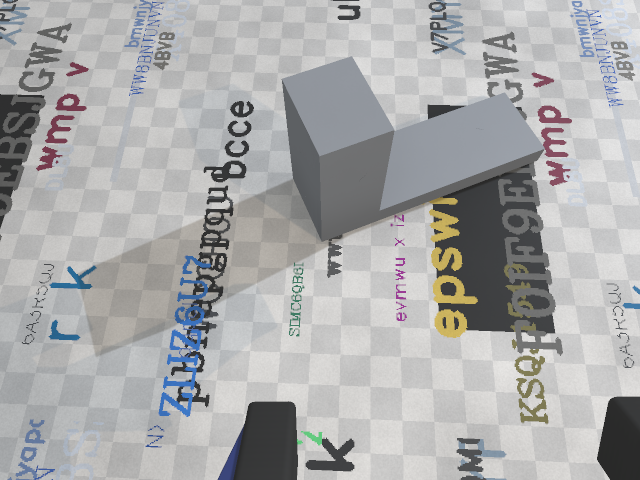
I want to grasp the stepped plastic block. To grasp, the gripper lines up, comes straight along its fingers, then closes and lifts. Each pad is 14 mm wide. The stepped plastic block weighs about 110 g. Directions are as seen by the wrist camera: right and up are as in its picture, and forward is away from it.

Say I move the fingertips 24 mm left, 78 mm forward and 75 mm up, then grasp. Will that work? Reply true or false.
false

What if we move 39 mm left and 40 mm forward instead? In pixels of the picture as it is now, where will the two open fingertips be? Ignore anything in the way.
(165, 381) and (387, 378)

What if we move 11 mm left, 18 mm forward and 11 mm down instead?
(255, 452) and (516, 449)
